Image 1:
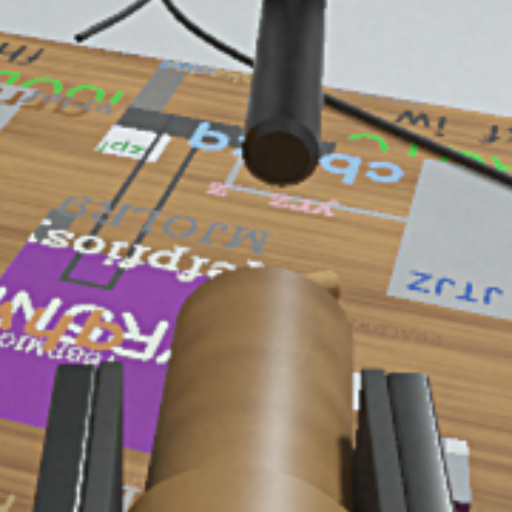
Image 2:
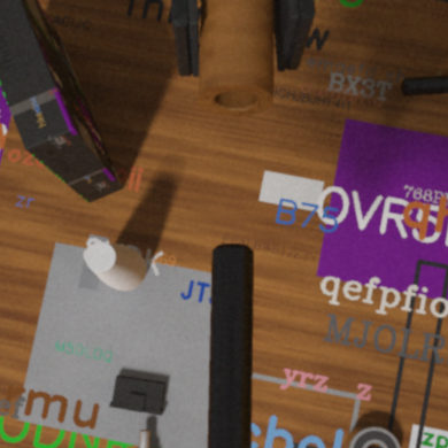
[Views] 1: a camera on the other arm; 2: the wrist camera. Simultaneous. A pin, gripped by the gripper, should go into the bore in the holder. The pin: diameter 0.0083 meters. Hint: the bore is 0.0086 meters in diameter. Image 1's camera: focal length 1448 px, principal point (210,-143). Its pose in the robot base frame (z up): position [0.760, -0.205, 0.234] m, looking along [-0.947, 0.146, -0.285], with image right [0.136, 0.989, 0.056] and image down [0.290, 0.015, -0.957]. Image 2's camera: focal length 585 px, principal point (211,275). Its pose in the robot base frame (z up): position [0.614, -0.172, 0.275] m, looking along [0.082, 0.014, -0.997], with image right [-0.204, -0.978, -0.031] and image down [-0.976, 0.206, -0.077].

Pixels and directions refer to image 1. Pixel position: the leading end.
(280,157)
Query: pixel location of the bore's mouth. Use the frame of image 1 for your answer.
(263,342)
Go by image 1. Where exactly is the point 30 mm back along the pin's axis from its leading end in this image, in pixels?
(291,30)
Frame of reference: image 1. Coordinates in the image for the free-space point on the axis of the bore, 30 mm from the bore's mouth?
(280,156)
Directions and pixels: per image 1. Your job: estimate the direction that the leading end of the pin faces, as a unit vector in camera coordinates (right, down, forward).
[-0.09, 0.33, -0.94]
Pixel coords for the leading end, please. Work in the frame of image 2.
(233,246)
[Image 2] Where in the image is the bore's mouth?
(235,101)
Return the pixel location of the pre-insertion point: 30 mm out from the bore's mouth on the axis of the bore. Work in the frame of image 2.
(233,247)
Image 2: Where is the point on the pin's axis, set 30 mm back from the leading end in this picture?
(230,402)
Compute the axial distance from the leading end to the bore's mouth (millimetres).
29.8 mm
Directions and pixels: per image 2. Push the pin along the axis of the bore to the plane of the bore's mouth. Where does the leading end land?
(235,101)
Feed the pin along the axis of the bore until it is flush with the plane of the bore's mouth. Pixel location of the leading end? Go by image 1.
(263,342)
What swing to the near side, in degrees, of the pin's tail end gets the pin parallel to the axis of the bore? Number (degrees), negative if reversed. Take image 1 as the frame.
0.0
